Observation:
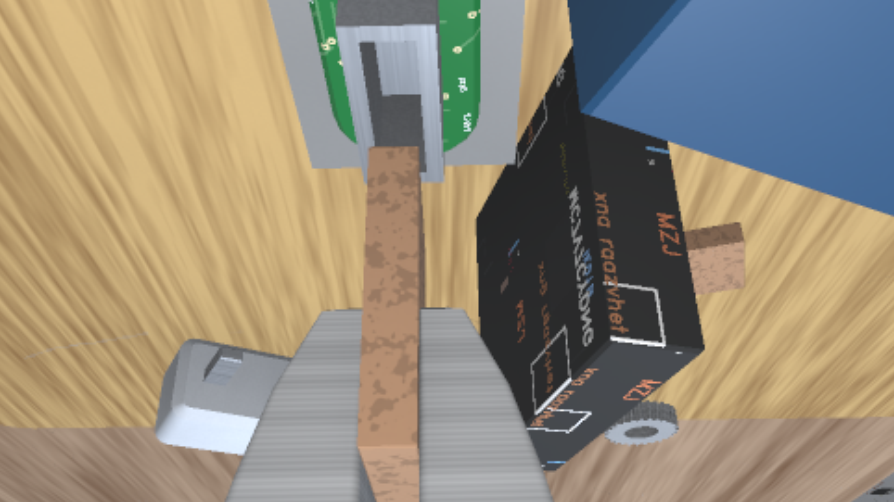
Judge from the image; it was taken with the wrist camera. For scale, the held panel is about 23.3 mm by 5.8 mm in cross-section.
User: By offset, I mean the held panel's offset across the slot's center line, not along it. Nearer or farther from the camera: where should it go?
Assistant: nearer
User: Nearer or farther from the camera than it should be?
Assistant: farther
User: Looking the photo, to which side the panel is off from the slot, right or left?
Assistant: Right
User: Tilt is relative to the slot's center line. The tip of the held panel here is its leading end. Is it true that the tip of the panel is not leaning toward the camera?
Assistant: No
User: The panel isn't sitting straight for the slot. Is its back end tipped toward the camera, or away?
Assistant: Away
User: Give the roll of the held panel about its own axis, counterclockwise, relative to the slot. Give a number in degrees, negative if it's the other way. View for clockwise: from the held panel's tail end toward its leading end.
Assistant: -1
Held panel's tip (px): (399, 201)
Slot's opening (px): (396, 113)
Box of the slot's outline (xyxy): [358, 40, 426, 173]
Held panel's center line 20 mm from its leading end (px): (397, 344)
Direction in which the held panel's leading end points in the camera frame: [-0.03, -0.89, 0.46]
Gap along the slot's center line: 8.7 mm
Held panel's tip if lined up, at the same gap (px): (394, 168)
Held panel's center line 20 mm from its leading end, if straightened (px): (396, 341)
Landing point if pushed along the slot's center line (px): (400, 148)
